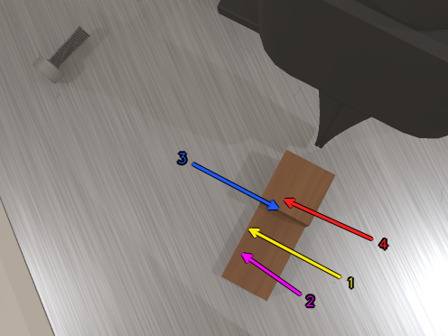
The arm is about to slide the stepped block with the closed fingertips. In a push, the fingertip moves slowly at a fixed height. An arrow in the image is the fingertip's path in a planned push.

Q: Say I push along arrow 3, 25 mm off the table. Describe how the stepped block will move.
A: It slides along with almost no turn.
